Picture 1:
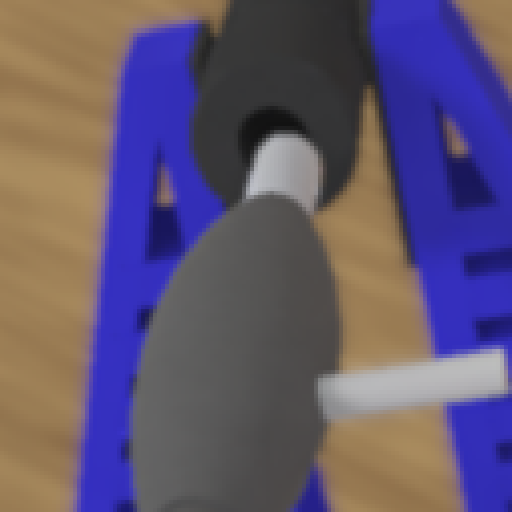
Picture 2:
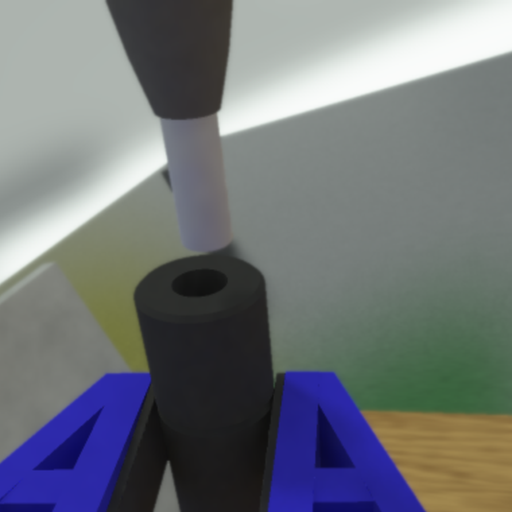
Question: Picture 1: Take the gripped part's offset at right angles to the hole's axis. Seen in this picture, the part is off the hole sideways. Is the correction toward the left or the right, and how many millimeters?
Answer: Toward the left, 1.1 mm
